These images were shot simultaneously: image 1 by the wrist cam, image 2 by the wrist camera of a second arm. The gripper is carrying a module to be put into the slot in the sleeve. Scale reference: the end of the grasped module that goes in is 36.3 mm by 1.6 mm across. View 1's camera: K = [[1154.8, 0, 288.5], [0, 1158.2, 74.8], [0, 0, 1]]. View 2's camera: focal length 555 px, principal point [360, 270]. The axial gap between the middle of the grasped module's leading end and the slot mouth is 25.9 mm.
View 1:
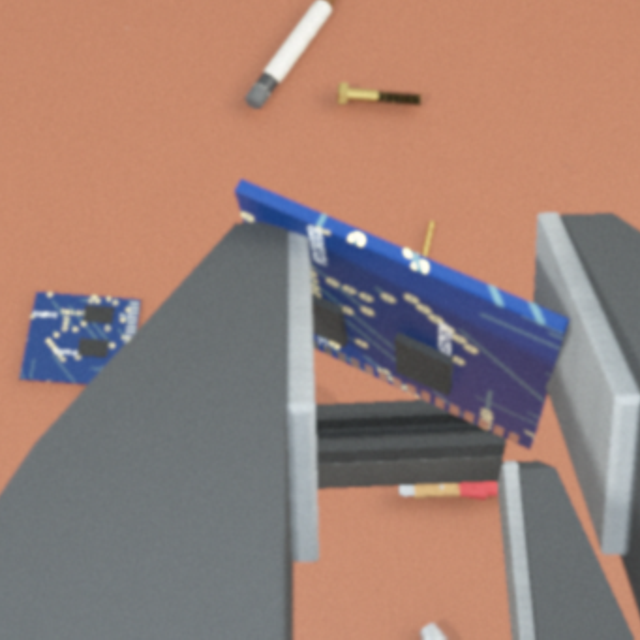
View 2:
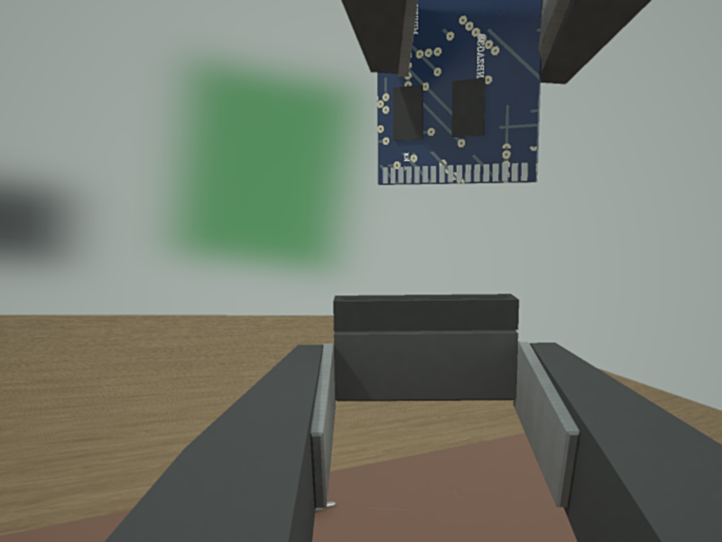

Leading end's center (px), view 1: [401, 383]
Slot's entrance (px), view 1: [364, 425]
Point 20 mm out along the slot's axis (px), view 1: [357, 384]
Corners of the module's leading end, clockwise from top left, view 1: [282, 321], [534, 439], [530, 450], [276, 331]
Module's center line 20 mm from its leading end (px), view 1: [398, 329]
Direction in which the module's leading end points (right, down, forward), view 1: [0.10, 0.54, 0.84]
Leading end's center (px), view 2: [452, 183]
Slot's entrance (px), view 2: [424, 297]
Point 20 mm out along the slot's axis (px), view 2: [424, 210]
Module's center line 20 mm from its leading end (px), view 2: [453, 90]
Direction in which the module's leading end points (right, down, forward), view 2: [0.01, 0.99, 0.14]
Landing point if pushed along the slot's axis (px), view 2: [451, 298]
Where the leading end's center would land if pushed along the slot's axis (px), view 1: [404, 437]
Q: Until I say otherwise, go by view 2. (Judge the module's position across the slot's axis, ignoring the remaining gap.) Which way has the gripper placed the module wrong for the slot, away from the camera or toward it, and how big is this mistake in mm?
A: Toward the camera, 1.3 mm.
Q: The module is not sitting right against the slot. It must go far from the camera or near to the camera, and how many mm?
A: Far from the camera, by 1.3 mm.
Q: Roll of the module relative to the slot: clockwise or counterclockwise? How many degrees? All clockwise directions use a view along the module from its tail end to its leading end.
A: 28° clockwise
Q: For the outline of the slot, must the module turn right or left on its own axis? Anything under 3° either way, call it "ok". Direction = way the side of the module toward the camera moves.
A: Right
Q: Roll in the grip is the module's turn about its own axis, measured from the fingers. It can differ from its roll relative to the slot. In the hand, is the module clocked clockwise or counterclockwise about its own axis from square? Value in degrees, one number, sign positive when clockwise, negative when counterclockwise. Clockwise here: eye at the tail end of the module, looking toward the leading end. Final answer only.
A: +28
